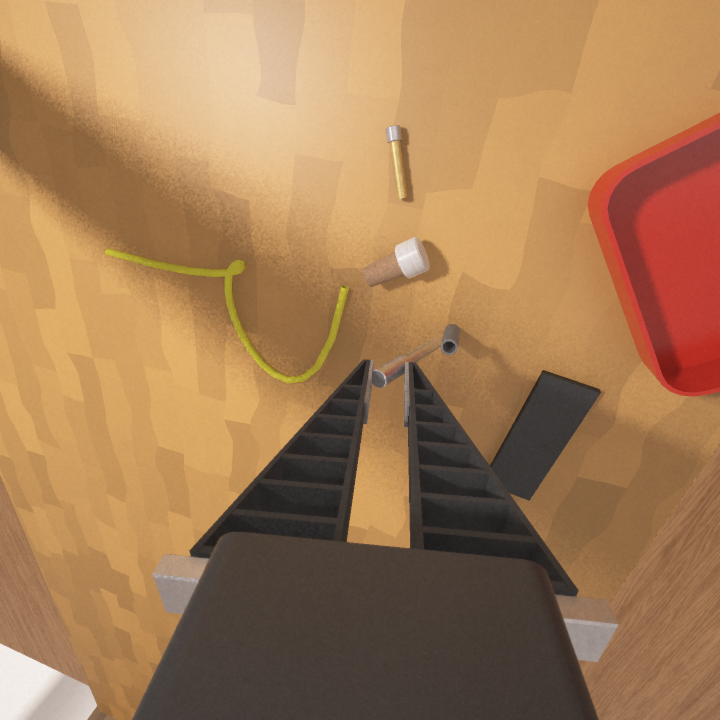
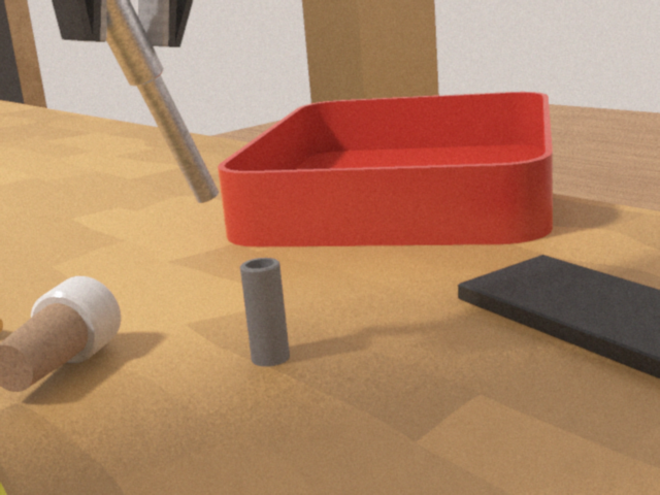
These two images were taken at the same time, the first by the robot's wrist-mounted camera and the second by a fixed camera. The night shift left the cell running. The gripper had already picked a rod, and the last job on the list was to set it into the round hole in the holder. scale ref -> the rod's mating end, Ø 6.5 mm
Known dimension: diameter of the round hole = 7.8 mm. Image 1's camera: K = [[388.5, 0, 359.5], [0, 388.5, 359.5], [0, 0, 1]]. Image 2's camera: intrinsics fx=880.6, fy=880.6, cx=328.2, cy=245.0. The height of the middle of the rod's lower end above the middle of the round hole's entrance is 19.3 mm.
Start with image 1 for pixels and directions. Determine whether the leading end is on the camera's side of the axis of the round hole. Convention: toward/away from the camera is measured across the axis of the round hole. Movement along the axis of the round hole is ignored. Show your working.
Image 1: leading end at x=436, y=342, round hole at x=449, y=347
Image 2: leading end at x=207, y=196, round hole at x=259, y=263
Let g be the gap along the axis, d the offset away from image 1's camera, and s the offset to the right in image 1
s ≈ -7.7 mm
In image 1 it looks -1.2 mm out along the axis: 0.4 g + 0.92 d + 0.04 s = -1.2
In image 2 it looks 19.4 mm out along the axis: 0.95 g - 0.27 d + 0.18 s = 19.4
Solving: g = 19.2 mm, d = -9.3 mm
Answer: Yes

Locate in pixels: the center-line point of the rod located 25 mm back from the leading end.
x=414, y=356

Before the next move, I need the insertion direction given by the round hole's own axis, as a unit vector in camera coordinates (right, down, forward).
[0.28, -0.42, 0.87]

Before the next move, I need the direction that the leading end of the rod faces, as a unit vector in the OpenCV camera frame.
[0.60, -0.32, 0.73]

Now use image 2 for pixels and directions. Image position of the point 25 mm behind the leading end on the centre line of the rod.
x=166, y=114

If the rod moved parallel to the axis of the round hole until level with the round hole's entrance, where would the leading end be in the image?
x=216, y=264

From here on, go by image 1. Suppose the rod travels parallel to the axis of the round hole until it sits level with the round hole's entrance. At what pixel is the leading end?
x=440, y=330
